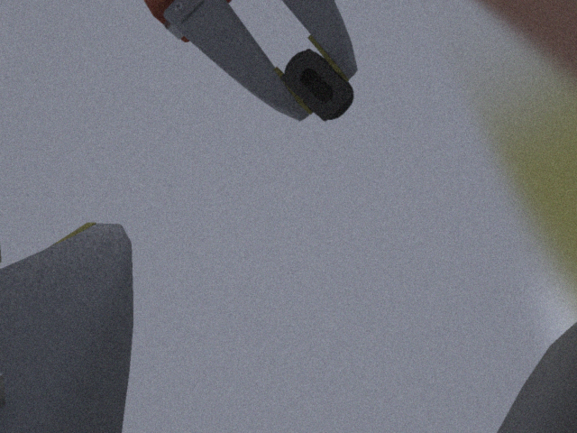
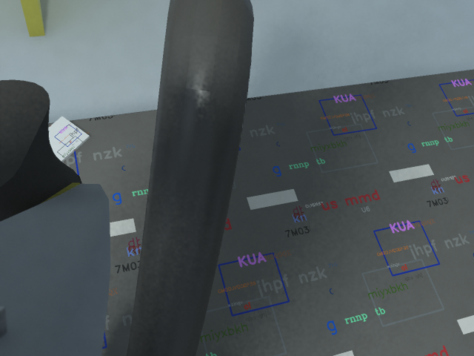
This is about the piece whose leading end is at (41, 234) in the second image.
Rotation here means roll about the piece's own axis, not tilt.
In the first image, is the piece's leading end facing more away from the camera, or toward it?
Toward

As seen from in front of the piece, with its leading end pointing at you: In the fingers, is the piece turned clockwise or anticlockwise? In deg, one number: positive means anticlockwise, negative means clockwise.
4

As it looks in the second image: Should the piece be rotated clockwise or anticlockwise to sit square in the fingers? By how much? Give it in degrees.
Anticlockwise, 4°
